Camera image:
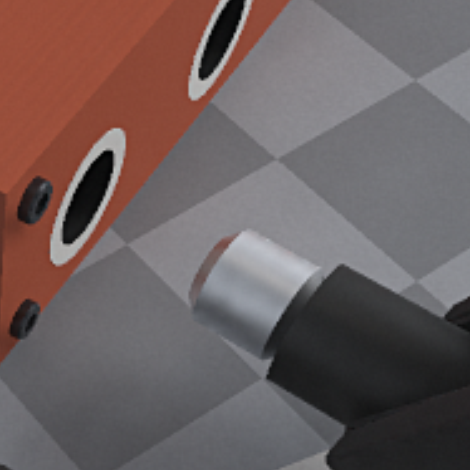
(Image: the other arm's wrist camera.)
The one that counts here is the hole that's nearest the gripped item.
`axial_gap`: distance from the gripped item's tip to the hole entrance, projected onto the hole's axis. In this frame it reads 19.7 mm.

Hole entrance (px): [87, 198]
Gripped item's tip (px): [209, 268]
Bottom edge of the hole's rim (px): [65, 245]
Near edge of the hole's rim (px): [74, 191]
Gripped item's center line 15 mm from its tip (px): [312, 327]
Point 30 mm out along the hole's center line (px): [291, 295]
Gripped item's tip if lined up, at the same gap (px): [218, 260]
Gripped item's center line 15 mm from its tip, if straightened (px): [317, 320]
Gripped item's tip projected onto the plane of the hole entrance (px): [77, 204]
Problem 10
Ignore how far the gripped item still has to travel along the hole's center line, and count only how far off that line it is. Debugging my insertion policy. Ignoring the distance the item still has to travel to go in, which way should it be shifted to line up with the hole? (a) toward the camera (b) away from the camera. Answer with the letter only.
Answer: b
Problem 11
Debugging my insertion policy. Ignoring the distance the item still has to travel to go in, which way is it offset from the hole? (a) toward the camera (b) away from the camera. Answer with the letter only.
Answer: a
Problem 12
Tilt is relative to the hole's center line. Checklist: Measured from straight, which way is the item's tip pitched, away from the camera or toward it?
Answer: The tip is pitched 3° away from the camera.
